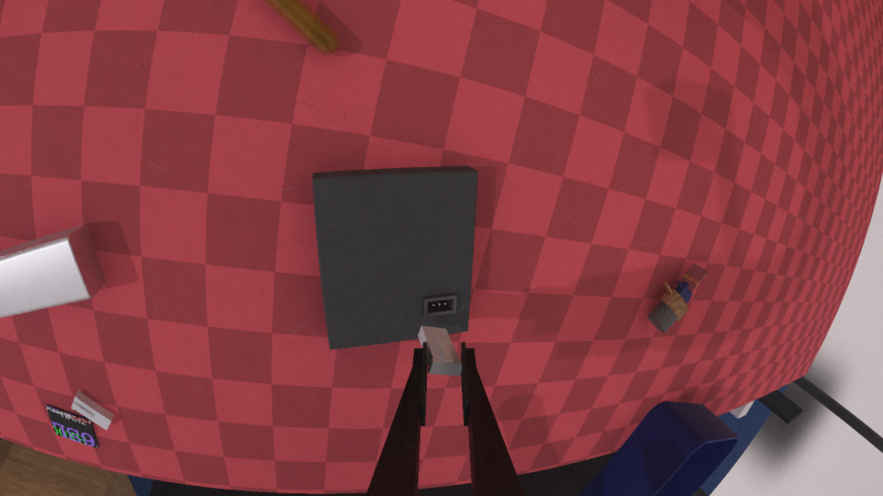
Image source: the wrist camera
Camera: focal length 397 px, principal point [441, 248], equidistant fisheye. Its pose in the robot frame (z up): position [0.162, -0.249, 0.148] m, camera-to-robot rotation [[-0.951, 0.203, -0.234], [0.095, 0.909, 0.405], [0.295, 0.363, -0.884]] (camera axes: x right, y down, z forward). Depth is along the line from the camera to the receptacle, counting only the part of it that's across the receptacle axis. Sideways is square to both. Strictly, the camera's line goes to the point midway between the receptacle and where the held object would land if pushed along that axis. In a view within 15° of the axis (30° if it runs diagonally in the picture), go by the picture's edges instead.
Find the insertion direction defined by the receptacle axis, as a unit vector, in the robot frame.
[0.00, 0.00, -1.00]
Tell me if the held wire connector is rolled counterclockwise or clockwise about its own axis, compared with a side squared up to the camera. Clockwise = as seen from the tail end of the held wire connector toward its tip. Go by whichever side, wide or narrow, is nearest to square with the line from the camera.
clockwise
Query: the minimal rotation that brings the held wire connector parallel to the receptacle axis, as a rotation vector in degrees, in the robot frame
[1, -3, 0]
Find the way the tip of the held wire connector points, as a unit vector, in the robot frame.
[-0.06, -0.02, -1.00]
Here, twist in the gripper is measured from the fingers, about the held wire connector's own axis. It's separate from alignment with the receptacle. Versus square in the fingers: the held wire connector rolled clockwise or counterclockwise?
clockwise
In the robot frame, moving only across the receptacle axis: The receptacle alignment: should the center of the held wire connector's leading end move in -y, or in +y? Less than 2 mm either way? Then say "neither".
-y
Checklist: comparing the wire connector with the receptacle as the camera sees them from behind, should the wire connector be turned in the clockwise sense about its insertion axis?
No
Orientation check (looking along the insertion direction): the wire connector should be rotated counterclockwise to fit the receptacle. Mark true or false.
True
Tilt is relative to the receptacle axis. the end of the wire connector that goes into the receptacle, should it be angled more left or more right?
left
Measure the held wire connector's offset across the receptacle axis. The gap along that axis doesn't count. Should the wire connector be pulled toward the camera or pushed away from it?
pulled
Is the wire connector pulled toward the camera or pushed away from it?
pushed
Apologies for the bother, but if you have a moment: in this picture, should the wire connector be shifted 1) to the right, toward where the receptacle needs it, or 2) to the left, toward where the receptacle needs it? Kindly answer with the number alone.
1
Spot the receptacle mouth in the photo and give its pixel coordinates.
[440, 306]
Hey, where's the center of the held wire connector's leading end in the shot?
[431, 331]
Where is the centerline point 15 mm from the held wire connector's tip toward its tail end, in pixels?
[440, 354]
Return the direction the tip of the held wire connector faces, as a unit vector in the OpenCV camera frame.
[-0.24, -0.39, 0.89]
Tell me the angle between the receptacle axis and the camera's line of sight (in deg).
35
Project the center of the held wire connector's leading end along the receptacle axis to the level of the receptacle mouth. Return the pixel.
[428, 324]
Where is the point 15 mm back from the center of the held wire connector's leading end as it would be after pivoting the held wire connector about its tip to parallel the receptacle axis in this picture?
[442, 353]
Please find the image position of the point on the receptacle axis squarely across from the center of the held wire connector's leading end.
[444, 313]
